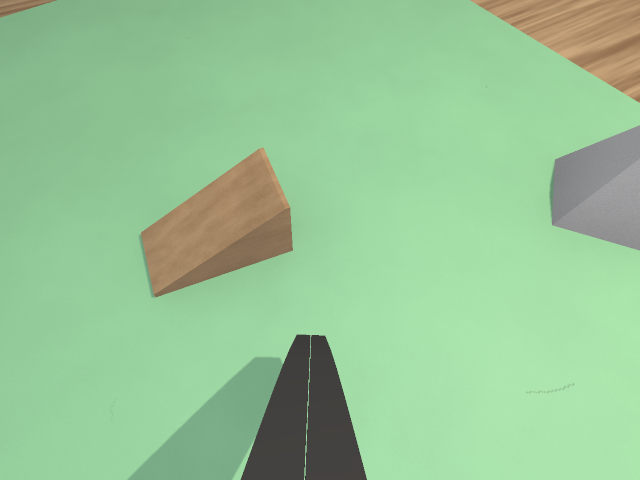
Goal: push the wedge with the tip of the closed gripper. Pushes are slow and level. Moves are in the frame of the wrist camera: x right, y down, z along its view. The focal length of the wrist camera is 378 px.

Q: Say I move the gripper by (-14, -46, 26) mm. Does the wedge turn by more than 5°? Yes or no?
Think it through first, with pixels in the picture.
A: The push goes from (310, 344) to (278, 218).
In the picture, it goes mostly up.
The center of mass is at (231, 223). Projected to the push's height, it's at (226, 207).
The push's line passes right of the center of mass.
Pushing up, right of the center of mass, turns it counterclockwise.
Answer: Yes

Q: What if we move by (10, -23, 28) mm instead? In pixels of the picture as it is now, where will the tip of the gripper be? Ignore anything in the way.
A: (336, 272)

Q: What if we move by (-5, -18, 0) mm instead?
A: (297, 293)

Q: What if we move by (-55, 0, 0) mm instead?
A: (155, 344)

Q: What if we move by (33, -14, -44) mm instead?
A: (445, 337)

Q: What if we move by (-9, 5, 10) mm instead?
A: (287, 350)
